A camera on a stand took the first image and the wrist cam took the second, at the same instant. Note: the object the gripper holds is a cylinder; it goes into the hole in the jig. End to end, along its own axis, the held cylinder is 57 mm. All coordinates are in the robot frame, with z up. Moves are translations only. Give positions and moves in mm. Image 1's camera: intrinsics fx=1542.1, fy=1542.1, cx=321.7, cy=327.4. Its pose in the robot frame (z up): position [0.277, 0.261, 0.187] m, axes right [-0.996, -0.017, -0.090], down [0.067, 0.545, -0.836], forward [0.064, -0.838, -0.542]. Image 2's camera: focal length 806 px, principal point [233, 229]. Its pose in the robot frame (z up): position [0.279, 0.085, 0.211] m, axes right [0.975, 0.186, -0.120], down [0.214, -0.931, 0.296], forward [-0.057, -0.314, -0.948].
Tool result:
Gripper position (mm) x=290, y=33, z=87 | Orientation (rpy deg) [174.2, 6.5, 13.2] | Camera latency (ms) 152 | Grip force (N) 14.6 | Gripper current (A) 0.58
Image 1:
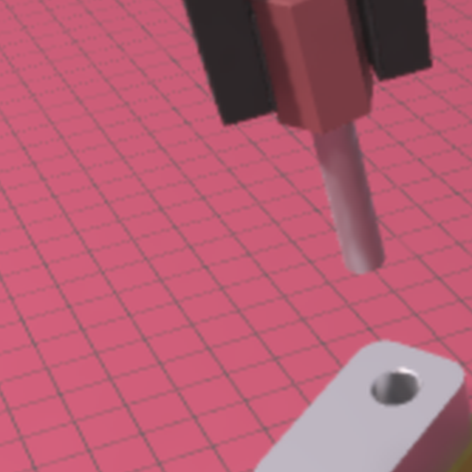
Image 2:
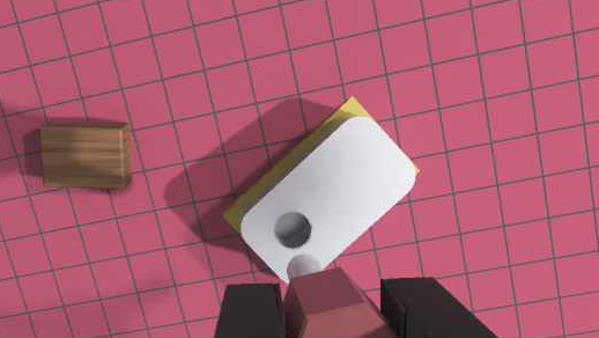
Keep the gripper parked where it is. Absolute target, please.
x=290, y=33, z=87
